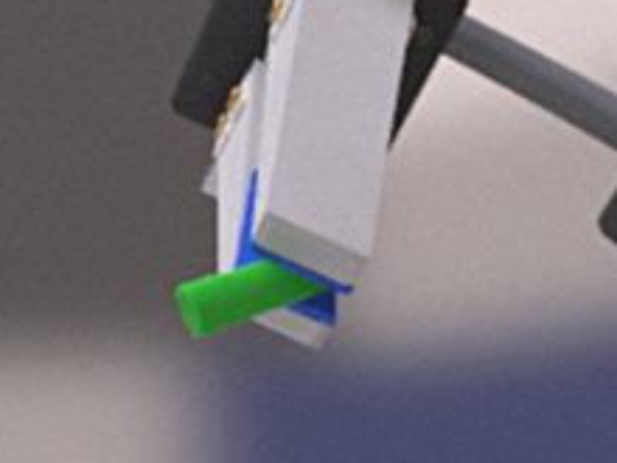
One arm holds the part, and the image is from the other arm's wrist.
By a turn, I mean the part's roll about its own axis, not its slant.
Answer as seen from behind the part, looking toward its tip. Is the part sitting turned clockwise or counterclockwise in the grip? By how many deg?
Counterclockwise, 29 deg
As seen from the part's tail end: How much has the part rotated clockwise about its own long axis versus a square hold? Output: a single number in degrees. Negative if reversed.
-29
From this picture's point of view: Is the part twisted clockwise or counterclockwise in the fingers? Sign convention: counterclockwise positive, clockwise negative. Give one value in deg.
-29
